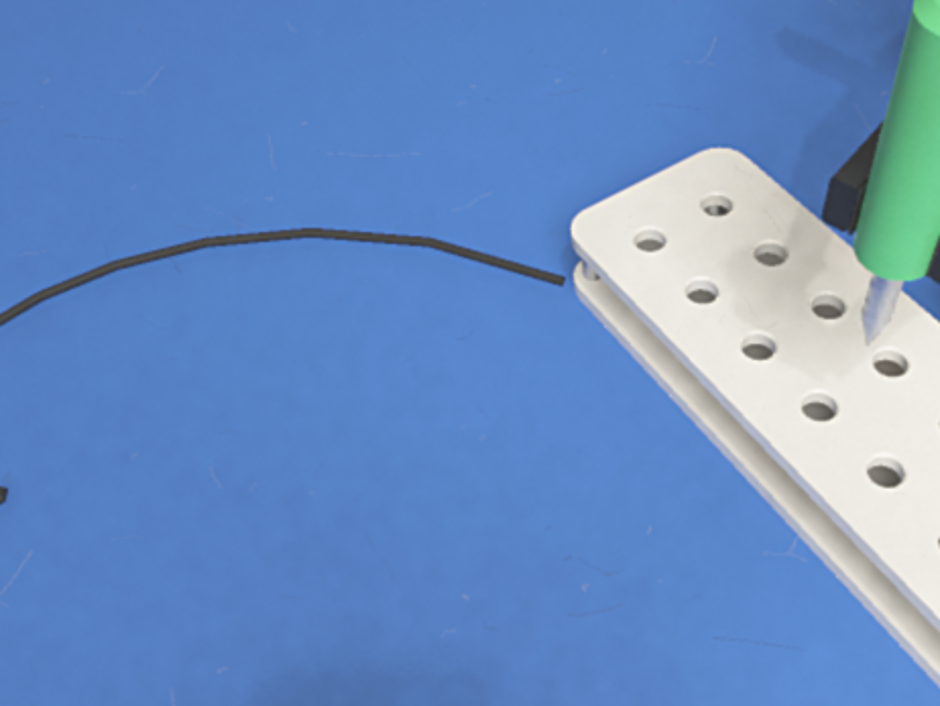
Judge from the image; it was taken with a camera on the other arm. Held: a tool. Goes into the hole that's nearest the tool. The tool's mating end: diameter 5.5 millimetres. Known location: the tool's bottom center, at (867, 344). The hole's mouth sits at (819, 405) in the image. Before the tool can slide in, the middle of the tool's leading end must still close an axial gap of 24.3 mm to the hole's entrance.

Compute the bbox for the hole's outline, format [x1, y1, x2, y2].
[801, 391, 838, 420]
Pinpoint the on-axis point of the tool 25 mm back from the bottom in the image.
(897, 246)
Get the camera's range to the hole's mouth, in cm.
22.4 cm
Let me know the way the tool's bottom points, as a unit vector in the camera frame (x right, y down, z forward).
[0.02, 0.54, 0.84]
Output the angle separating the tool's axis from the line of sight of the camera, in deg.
42°
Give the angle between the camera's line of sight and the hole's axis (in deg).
38°
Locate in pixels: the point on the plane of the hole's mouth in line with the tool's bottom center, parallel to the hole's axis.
(844, 422)
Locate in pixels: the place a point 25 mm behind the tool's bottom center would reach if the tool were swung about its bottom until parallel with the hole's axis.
(897, 246)
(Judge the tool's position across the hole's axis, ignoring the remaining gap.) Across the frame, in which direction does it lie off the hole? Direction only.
right
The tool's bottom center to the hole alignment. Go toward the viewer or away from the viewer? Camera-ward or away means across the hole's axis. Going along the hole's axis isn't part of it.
away
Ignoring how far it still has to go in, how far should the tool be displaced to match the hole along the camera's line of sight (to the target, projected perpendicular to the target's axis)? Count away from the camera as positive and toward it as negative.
+2.6 mm
